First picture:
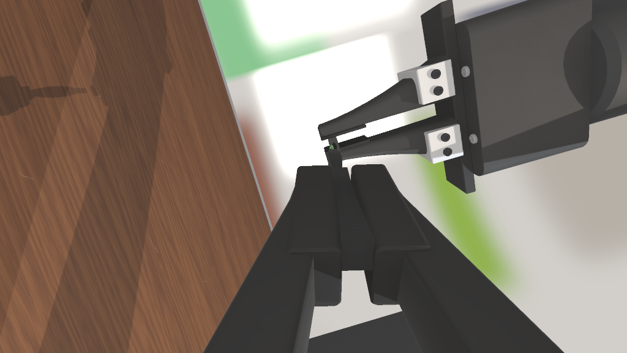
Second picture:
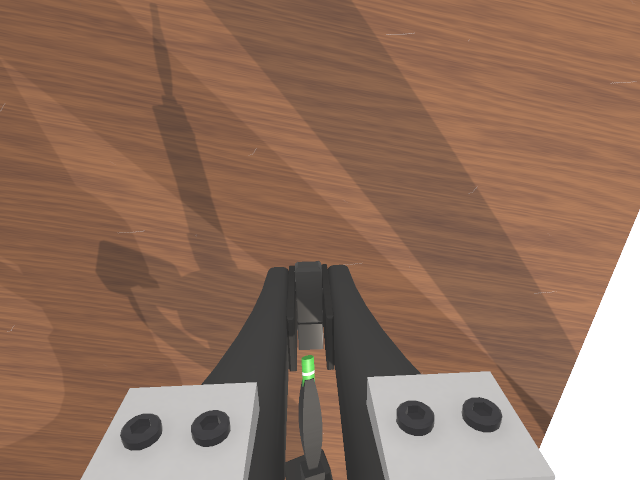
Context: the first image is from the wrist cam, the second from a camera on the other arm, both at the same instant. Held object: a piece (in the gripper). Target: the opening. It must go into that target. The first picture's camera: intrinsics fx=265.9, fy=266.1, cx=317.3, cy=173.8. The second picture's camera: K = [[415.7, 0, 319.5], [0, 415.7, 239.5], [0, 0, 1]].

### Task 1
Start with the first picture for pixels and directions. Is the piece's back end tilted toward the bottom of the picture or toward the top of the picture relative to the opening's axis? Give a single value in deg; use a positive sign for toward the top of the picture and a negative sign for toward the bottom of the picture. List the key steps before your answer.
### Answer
Tip at [331, 148]
50 mm back along its center line: [339, 182]
If it were straight, that would be at [339, 182]
The difference has a component of 0.0 px toward the bottom of the picture
At about 2.89 px/mm, that's 0.0 / 2.89 = 0.0 mm
Its back end leans asin(0.0 / 50) = 0° that way
Final answer: 0
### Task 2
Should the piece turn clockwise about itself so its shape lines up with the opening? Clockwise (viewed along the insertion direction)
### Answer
no
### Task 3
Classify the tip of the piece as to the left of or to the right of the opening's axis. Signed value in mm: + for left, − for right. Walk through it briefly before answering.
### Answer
Tip at [331, 148], opening at [334, 146]
Gap along the axis ≈ 5.9 mm
Pushed straight in, it lands at [330, 145]
Its miss has a component of 3.7 px left
Scale that way ≈ 1.91 px/mm
Offset = 3.7 / 1.91 = 1.9 mm
Final answer: 1.9
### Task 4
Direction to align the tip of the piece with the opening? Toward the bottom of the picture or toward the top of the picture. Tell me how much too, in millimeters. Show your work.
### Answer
Tip at [331, 148], opening at [334, 146]
Gap along the axis ≈ 5.9 mm
Pushed straight in, it lands at [330, 145]
Its miss has a component of 1.0 px toward the top of the picture
Scale that way ≈ 1.88 px/mm
Offset = 1.0 / 1.88 = 0.5 mm
Final answer: 0.5 mm down
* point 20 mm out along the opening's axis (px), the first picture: [337, 156]
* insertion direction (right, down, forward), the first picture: [-0.01, -0.32, 0.95]
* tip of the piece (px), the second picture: [307, 357]
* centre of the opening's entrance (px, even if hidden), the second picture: [310, 343]
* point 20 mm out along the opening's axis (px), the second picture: [313, 400]
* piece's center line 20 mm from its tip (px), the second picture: [309, 411]
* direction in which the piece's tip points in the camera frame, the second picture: [-0.02, -0.92, -0.40]
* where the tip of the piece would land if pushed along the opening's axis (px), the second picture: [306, 340]
